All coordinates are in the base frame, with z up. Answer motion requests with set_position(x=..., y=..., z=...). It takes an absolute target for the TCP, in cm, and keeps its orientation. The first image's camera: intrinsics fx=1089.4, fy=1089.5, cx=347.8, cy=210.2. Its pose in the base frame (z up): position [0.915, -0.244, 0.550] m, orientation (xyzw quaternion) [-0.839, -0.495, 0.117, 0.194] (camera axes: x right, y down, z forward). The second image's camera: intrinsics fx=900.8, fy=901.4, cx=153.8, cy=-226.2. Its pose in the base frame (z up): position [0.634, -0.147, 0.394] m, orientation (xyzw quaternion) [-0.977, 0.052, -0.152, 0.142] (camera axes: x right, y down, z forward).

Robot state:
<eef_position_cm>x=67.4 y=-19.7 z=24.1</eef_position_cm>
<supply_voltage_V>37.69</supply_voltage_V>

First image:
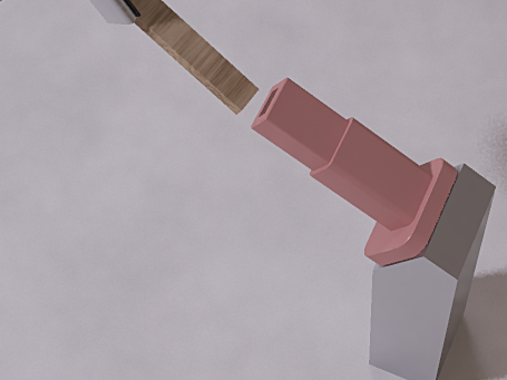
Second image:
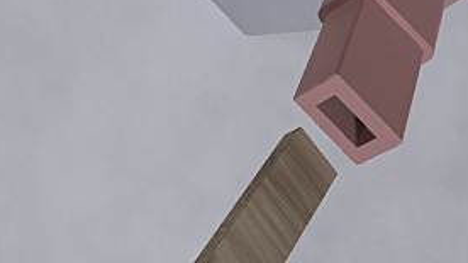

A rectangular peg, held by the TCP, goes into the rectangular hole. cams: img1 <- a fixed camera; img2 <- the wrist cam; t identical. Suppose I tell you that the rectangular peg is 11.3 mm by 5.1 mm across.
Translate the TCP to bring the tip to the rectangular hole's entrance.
set_position(x=68.1, y=-19.2, z=24.6)
